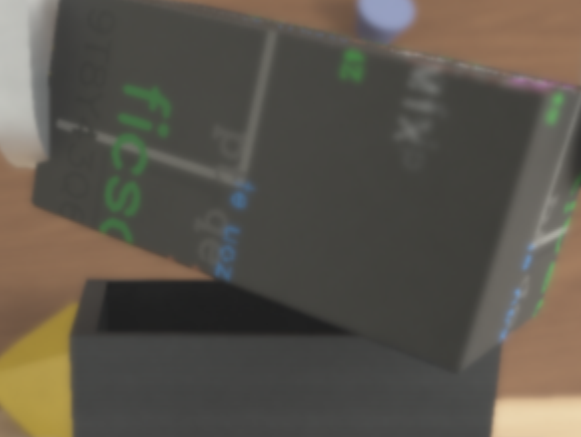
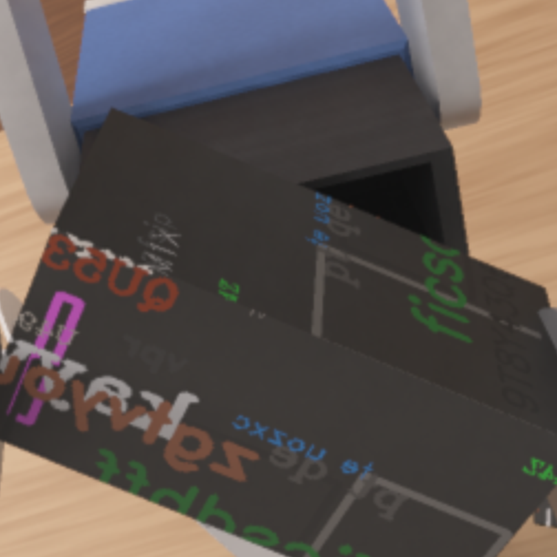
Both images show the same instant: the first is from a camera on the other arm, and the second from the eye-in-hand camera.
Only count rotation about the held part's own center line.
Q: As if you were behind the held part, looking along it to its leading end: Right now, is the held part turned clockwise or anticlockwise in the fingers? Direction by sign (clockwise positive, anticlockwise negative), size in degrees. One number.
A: 21
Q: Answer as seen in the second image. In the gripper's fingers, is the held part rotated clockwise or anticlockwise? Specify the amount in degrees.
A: 21° clockwise
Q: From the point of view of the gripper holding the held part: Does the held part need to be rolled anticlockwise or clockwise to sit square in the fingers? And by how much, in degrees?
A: 21° anticlockwise
